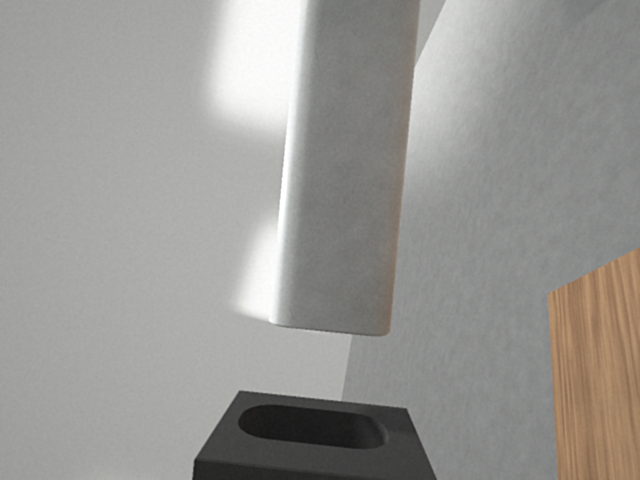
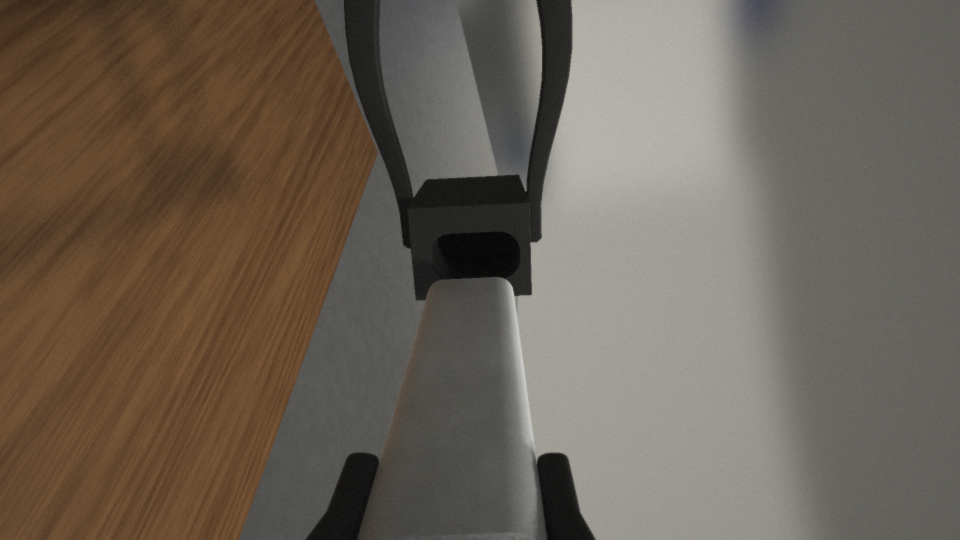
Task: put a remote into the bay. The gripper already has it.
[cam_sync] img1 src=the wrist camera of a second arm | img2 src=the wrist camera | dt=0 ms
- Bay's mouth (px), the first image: [313, 424]
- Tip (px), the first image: [329, 326]
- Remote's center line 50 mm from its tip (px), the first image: [345, 153]
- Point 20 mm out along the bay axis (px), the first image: [320, 349]
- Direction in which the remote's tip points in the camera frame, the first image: [-0.09, 1.00, 0.00]
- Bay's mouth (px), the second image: [475, 256]
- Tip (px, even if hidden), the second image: [470, 297]
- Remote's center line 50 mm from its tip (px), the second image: [466, 352]
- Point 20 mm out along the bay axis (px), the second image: [474, 270]
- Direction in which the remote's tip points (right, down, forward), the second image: [0.00, -0.32, 0.95]
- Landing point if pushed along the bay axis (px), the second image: [472, 278]
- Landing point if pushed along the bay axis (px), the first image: [321, 410]
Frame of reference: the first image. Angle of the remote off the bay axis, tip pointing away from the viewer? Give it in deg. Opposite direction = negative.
0.0
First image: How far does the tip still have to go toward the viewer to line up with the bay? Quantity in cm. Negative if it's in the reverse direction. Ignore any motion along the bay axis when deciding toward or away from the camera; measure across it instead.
1.0
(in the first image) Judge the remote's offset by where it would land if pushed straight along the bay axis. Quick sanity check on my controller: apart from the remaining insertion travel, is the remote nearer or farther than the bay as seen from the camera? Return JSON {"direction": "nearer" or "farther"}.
{"direction": "farther"}
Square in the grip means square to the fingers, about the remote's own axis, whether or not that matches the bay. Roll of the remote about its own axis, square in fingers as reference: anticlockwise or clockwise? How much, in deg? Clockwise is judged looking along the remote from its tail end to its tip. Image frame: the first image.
Anticlockwise, 3.0 deg
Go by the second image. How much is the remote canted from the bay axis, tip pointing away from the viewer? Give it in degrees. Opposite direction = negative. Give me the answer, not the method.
0.0
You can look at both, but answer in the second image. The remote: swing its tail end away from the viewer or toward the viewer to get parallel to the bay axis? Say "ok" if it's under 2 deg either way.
ok
